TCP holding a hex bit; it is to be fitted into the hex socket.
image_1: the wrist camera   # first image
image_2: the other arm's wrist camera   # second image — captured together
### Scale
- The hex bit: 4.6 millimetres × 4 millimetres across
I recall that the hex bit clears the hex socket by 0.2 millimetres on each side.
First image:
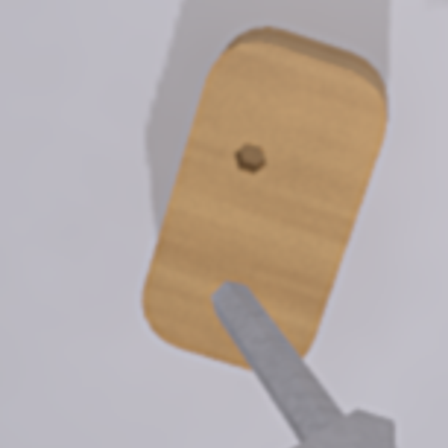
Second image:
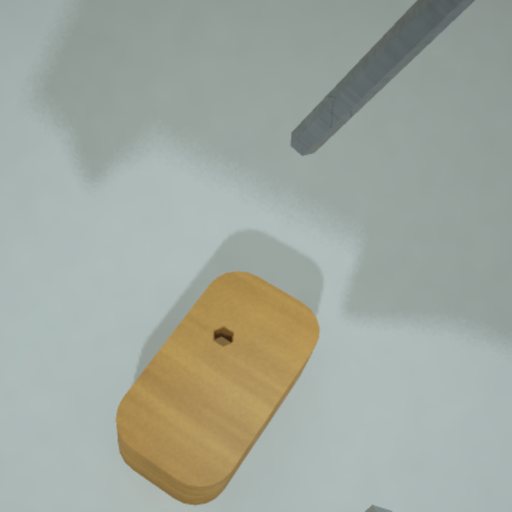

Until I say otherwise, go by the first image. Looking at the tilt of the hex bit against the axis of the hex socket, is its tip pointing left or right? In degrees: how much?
left, 20°

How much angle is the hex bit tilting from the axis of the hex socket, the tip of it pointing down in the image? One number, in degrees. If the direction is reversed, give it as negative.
-2

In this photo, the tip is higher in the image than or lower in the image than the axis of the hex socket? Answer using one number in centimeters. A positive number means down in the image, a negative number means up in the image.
0.0

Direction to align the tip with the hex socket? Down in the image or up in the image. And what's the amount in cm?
0.0 cm

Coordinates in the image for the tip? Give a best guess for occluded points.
(230, 298)

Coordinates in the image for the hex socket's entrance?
(250, 158)

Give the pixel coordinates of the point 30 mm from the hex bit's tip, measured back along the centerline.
(310, 412)

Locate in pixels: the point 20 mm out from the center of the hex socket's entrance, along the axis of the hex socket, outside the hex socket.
(236, 190)

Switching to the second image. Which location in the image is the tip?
(301, 143)

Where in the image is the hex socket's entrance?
(223, 336)

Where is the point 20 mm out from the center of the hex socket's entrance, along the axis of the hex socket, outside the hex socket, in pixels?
(233, 295)

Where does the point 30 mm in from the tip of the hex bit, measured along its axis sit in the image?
(438, 7)

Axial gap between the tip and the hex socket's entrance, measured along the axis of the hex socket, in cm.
6.9 cm

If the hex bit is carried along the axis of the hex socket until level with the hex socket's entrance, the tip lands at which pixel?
(244, 339)

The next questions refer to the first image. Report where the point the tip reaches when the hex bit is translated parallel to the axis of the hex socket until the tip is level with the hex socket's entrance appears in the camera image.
(281, 155)
